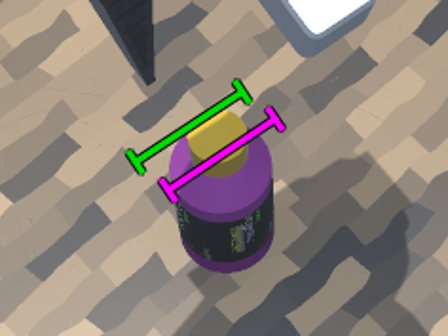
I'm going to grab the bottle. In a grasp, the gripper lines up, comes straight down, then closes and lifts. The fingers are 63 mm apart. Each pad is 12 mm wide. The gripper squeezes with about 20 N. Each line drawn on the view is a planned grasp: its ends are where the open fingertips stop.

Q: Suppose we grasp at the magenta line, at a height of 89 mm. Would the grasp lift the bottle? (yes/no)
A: yes
